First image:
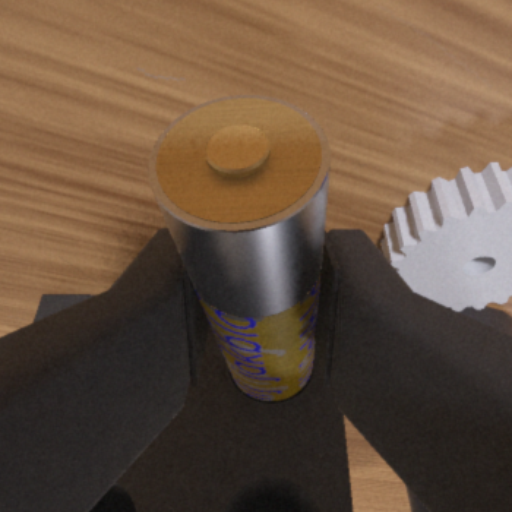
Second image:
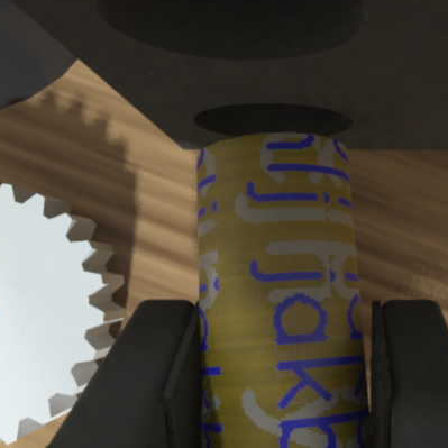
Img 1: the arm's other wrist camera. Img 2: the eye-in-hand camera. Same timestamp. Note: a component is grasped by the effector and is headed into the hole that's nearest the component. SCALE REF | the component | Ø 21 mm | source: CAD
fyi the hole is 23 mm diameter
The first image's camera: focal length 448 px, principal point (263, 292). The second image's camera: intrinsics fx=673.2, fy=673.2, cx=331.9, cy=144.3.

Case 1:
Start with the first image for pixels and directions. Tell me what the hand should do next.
Swing the component's back end 4° right and 6° away from the camera, pivoting on its leading end. Shift the component 2 mm away from the camera. Then slide it straight in.
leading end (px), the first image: (271, 359)
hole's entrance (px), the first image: (270, 361)
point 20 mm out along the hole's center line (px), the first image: (272, 323)
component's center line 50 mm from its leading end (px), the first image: (253, 251)
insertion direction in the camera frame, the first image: [-0.01, 0.56, 0.83]
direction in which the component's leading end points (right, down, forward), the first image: [0.07, 0.47, 0.88]
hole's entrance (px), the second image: (273, 123)
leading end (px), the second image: (272, 154)
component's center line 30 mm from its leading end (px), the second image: (284, 379)
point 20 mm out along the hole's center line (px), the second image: (271, 263)
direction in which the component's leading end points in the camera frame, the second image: [-0.08, -0.95, 0.30]
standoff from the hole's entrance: 5 mm
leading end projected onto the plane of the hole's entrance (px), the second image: (273, 120)
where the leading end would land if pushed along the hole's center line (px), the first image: (270, 368)

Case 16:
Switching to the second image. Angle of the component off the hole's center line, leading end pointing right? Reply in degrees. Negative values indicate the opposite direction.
-4

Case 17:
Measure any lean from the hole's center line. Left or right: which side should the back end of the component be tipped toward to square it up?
Left
